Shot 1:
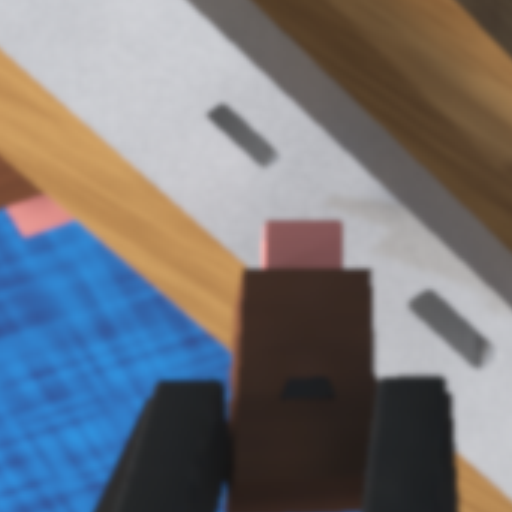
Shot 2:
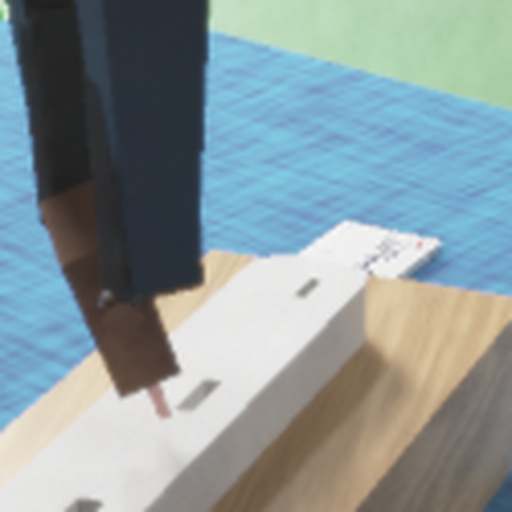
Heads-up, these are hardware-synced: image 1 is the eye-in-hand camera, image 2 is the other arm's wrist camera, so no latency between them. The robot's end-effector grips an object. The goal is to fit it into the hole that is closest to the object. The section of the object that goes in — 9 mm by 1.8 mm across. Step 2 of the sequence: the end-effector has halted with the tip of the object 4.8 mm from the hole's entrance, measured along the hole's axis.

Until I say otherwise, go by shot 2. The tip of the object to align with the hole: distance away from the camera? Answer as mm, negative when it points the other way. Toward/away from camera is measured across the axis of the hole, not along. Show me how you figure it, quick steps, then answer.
Shot 2: leading end at (159, 399), hole at (198, 395)
Shot 1: leading end at (303, 223), hole at (243, 135)
Let g be the gap along the axis, d the offset away from shot 2's camera, and s the offset to the right in shot 2
s ≈ -5.5 mm
In shot 2 it looks -0.3 mm out along the axis: 0.89 g + 0.45 d + 0.01 s = -0.3
In shot 1 it looks 9.6 mm across the axis (right is positive): -1.0 d + 0.07 s = 9.6
Solving: g = 4.8 mm, d = -10.0 mm
So: 10.0
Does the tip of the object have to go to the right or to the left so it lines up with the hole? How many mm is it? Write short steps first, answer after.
Leading end at (159, 399), hole at (198, 395)
Gap along the axis ≈ 4.8 mm
Pushed straight in, it lands at (161, 431)
Its miss has a component of 39.0 px to the left
Scale that way ≈ 7.09 px/mm
Offset = 39.0 / 7.09 = 5.5 mm
So: Right, 5.5 mm
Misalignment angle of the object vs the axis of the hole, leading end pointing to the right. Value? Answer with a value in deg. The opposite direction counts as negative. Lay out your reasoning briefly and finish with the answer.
Leading end at (159, 399)
30 mm back along its center line: (81, 220)
If it were straight, that would be at (143, 179)
The difference has a component of 63.5 px to the left
At about 8.02 px/mm, that's 63.5 / 8.02 = 7.9 mm
Its rear end leans asin(7.9 / 30) = 15° that way, so its leading end points to the right
So: 15
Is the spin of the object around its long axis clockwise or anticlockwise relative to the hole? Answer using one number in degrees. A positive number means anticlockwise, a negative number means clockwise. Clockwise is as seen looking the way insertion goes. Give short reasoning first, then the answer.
Across its leading end, its midline runs from (153, 402) to (165, 397)
Matched to the hole, that would run from (153, 399) to (164, 400)
So it's rolled about 38° anticlockwise
So: 38
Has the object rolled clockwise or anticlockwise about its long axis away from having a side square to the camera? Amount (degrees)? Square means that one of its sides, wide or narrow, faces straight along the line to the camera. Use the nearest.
Unclear from this view: somewhere between 16° clockwise and 14° anticlockwise. A closer look or another angle would help.
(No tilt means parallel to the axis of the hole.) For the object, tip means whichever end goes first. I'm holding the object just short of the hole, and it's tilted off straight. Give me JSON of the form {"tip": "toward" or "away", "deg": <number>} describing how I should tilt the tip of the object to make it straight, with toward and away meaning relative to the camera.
{"tip": "toward", "deg": 14}
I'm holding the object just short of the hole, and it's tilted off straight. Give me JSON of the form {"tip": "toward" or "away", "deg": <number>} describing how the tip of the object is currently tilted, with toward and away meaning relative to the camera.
{"tip": "away", "deg": 14}
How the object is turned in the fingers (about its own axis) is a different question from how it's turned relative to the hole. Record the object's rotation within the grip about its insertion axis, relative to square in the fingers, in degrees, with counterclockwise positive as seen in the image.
-13°
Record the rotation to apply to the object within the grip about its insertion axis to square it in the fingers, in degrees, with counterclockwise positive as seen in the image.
+13°
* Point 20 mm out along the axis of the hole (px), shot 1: (206, 256)
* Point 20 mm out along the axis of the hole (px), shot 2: (191, 259)
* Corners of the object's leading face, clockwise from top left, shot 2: (146, 383), (158, 378), (172, 416), (160, 421)
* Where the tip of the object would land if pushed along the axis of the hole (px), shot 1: (309, 196)
